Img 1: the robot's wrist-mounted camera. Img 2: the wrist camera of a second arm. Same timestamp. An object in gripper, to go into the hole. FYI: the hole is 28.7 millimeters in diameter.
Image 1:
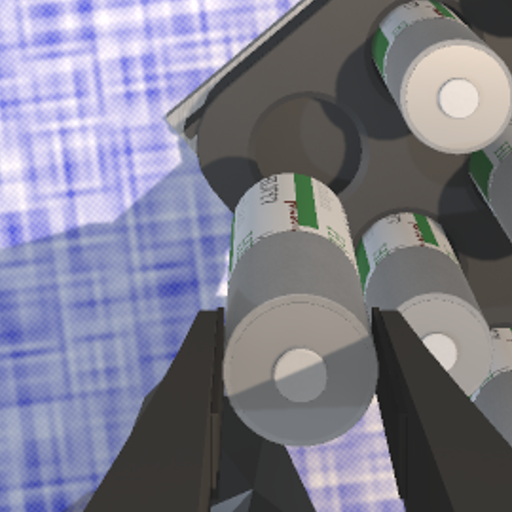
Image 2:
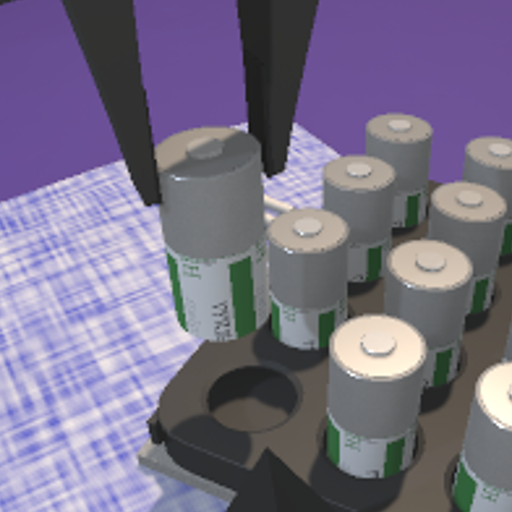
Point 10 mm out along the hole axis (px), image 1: (311, 166)
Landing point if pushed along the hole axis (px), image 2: (234, 407)
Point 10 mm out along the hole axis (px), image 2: (249, 372)
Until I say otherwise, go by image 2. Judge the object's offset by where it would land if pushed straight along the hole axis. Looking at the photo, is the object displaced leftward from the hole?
Yes
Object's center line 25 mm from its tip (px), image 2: (214, 235)
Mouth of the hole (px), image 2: (251, 394)
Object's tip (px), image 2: (223, 309)
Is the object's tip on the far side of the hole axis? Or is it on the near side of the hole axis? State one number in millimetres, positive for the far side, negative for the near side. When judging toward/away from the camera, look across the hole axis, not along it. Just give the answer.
-4.6
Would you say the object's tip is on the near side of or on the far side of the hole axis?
Near side
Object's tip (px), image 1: (289, 230)
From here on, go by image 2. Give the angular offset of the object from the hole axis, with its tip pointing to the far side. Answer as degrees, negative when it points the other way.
1
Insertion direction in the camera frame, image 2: [0.05, 0.64, 0.77]
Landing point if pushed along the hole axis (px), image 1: (283, 162)
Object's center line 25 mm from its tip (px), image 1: (294, 290)
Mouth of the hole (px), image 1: (308, 152)
